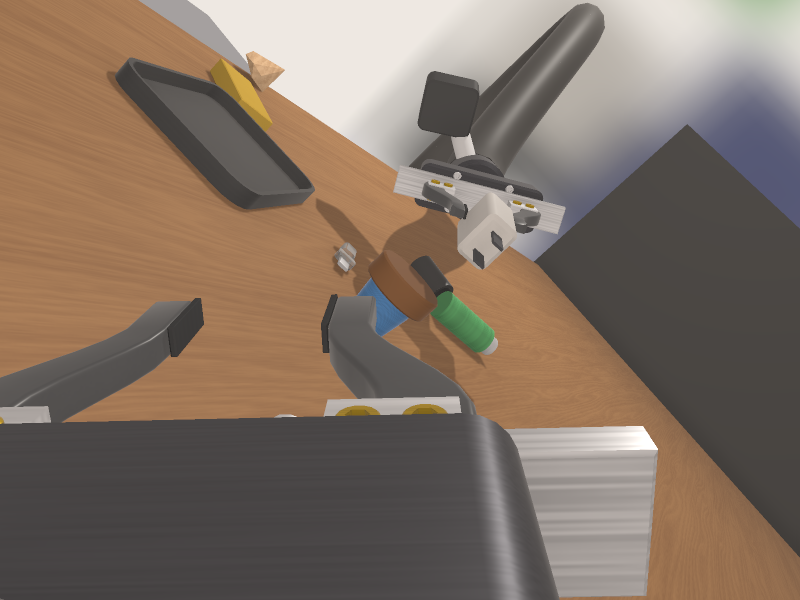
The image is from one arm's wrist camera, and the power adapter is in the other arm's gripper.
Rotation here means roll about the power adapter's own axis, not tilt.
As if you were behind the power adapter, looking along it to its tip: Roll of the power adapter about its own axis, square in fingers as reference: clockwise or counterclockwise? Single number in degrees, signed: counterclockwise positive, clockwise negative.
28.2
